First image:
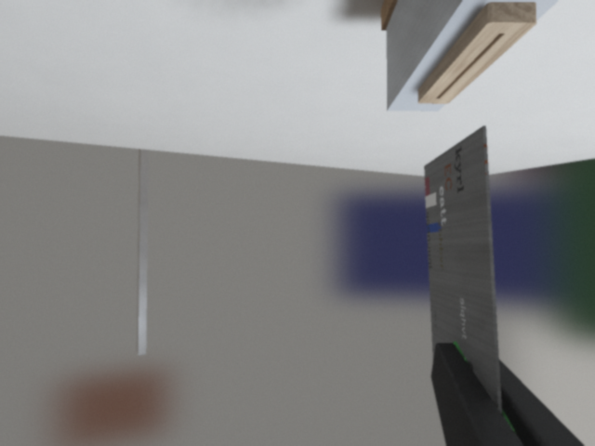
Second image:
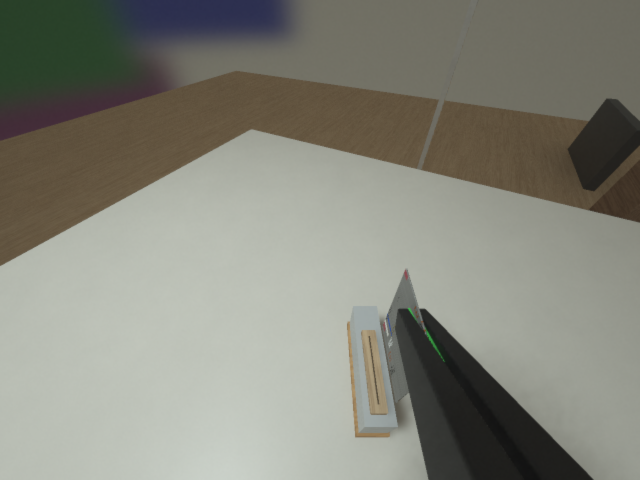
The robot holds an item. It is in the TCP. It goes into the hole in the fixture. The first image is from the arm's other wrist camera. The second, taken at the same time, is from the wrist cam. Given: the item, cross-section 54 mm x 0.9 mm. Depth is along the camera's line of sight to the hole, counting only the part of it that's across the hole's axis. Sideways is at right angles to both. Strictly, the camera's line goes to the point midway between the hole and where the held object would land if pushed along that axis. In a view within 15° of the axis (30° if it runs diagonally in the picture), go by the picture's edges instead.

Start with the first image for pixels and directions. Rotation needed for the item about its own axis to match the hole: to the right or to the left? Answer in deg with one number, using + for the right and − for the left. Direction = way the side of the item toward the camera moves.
0.4
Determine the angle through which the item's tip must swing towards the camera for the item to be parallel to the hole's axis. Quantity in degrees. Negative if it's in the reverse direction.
0.8
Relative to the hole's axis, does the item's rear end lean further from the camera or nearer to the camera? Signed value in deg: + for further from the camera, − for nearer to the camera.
-0.8
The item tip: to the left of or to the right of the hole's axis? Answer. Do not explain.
Left
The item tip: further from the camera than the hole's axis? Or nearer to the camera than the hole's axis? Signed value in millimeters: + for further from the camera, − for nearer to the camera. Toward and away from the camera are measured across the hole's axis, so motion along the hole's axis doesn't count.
-5.9
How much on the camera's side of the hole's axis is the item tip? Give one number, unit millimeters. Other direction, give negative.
5.9
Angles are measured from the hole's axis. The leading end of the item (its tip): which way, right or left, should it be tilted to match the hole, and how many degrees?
Right, 2.1°
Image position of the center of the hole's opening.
(463, 72)
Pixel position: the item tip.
(449, 149)
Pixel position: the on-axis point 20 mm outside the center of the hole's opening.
(464, 129)
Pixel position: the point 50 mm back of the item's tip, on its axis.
(456, 299)
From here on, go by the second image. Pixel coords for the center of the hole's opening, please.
(373, 367)
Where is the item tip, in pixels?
(388, 361)
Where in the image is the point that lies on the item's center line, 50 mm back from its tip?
(403, 337)
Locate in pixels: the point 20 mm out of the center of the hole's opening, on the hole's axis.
(377, 359)
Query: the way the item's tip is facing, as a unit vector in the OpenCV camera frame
[0.03, 0.67, 0.74]
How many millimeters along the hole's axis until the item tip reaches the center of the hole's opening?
27.6 mm
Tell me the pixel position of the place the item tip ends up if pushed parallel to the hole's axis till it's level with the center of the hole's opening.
(382, 371)
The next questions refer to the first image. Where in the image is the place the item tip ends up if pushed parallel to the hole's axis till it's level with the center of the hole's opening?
(448, 68)
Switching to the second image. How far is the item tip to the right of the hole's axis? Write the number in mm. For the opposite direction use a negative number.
7.6
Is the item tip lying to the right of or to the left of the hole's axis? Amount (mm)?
Right, 7.6 mm
